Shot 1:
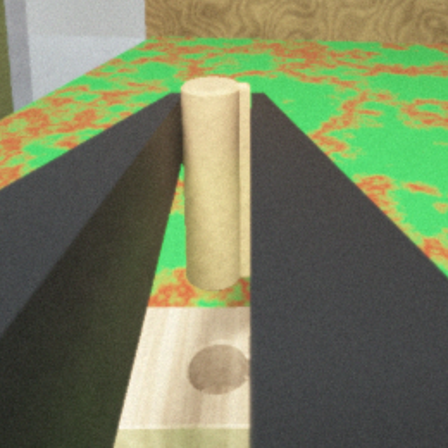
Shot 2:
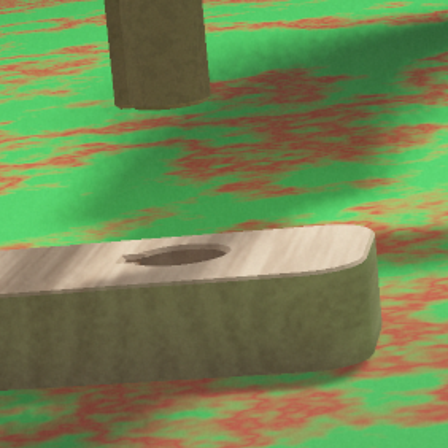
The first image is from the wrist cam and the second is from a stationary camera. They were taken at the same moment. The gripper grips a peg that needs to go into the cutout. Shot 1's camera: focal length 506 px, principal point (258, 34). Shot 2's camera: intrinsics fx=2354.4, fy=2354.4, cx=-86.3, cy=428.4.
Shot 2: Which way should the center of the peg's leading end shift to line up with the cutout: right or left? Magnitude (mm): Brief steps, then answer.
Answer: Tip at (170, 104), cutout at (180, 254)
Gap along the axis ≈ 31.6 mm
Pushed straight in, it lands at (185, 254)
Its miss has a component of 5.2 px right
Scale that way ≈ 4.82 px/mm
Offset = 5.2 / 4.82 = 1.1 mm
Answer: left, 1.1 mm

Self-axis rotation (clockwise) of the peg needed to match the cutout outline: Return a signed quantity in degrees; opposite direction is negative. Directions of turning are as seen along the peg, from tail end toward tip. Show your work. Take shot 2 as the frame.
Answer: Across its tip, its midline runs from (128, 107) to (212, 100)
Matched to the cutout, that would run from (128, 107) to (212, 100)
So it's rolled about 0°
Answer: 0

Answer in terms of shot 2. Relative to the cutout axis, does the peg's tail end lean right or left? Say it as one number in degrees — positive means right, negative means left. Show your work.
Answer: Tip at (170, 104)
10 mm back along its center line: (165, 55)
If it were straight, that would be at (165, 55)
The difference has a component of 0.3 px right
At about 4.93 px/mm, that's 0.3 / 4.93 = 0.1 mm
Its tail end leans asin(0.1 / 10) = 1° that way, so its tip points left
Answer: 1

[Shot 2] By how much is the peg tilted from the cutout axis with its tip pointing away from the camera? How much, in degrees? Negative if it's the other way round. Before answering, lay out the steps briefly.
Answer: If it were straight, the peg would be seen about 82° from end-on
It's seen about 82° from end-on
Its tail end leans 82 - 82 = 0°
Answer: 0
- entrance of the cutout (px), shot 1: (218, 365)
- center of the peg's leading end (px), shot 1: (214, 274)
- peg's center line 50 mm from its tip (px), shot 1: (211, 117)
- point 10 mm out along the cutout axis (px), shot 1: (218, 337)
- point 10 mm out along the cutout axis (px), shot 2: (175, 207)
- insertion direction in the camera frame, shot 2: [0.13, 0.96, 0.26]
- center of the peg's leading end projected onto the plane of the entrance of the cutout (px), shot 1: (215, 365)

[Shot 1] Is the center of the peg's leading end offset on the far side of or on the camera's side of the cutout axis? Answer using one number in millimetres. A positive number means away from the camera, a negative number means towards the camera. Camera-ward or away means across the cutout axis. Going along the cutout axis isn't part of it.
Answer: 0.2

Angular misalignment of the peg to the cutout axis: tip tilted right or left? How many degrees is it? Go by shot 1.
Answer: 0°

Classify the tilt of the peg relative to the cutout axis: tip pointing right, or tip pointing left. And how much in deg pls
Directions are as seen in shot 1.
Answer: 0°

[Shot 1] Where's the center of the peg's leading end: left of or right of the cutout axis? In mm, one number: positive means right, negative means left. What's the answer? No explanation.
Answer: -1.1

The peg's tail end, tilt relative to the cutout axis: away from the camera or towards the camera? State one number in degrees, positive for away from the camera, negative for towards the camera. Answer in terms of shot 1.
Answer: 0
